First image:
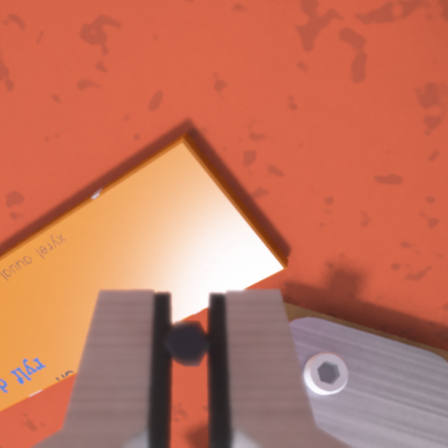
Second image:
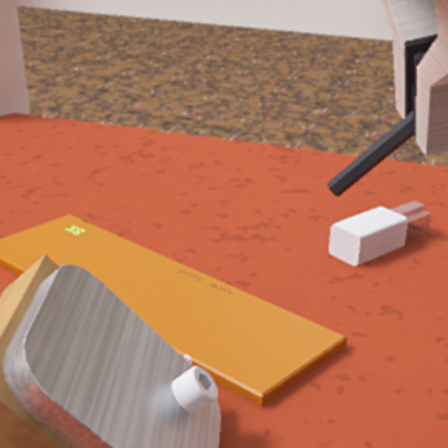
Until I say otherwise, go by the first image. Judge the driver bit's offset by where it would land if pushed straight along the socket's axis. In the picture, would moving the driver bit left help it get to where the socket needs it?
No

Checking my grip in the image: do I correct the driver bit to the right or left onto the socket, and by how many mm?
Right, 29.5 mm

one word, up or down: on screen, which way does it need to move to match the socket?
down

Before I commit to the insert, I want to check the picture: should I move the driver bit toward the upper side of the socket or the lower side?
Move it toward the lower side in the picture.

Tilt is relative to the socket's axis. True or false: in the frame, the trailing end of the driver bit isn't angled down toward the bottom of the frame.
False

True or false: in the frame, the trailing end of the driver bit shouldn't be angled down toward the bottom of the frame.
True

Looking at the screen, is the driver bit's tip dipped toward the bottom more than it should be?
No

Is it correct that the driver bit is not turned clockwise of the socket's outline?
Yes
